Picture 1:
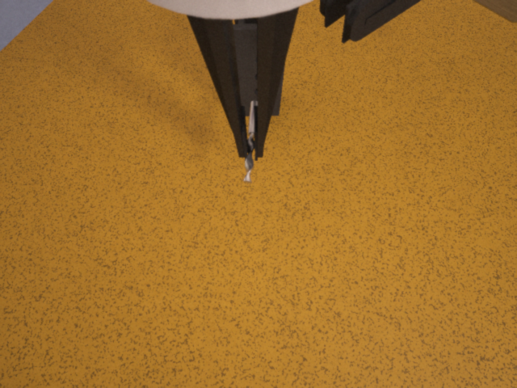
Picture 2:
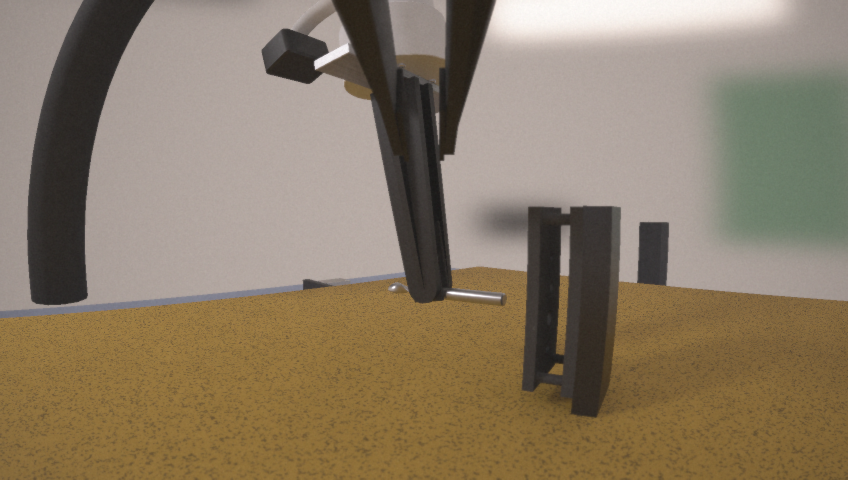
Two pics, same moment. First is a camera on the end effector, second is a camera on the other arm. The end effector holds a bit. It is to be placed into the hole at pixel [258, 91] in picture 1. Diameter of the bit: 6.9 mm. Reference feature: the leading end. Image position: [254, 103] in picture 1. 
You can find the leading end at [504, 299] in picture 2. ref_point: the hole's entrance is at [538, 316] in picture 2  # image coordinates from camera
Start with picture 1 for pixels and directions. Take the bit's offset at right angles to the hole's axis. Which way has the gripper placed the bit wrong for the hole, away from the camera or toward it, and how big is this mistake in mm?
Toward the camera, 5.9 mm.
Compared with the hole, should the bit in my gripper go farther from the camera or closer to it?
It should go farther from the camera.
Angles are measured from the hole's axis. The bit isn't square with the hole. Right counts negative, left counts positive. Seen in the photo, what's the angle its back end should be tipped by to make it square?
-4°
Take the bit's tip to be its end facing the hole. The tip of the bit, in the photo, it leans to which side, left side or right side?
right
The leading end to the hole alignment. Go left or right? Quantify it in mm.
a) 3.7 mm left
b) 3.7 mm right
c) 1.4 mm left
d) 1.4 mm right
b
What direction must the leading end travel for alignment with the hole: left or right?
right
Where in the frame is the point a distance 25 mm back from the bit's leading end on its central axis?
[252, 126]
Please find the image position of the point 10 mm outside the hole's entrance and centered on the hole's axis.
[258, 100]
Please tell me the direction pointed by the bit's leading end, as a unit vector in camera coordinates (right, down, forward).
[0.07, -0.93, 0.37]
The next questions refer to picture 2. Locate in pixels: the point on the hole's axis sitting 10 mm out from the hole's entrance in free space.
[519, 314]
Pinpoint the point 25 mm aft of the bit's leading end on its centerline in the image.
[462, 295]
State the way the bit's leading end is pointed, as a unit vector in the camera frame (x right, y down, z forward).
[0.82, 0.02, -0.58]
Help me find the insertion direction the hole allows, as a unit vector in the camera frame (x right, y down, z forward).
[0.85, 0.03, -0.52]
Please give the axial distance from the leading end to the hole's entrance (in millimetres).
19.4
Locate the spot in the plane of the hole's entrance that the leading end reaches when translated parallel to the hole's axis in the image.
[541, 303]
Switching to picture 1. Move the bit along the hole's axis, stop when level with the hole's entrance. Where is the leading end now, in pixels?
[254, 86]
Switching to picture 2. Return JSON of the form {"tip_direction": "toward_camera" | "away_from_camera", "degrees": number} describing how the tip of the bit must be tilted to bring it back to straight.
{"tip_direction": "away_from_camera", "degrees": 4}
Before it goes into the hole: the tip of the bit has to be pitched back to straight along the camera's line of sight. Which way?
Away from the lens
